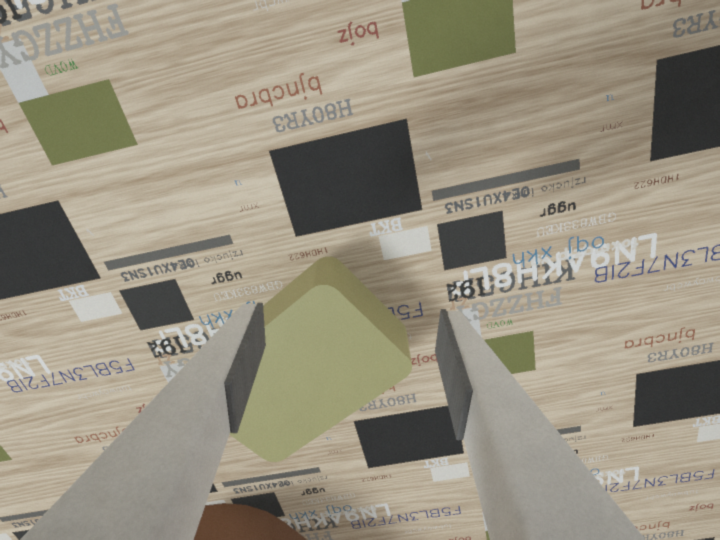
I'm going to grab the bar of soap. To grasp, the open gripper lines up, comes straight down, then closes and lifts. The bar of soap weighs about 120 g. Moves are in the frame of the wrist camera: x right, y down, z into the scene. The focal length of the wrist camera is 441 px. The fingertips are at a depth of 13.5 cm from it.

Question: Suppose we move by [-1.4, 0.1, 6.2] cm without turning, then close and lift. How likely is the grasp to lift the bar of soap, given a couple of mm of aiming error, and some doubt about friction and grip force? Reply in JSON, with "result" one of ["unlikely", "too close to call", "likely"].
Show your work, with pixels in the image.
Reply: Open fingertips: [262, 309] and [381, 313]
Their height above the table: 1.3 cm
Way in: a finger hits the bar of soap at [385, 335].
Answer: {"result": "unlikely"}
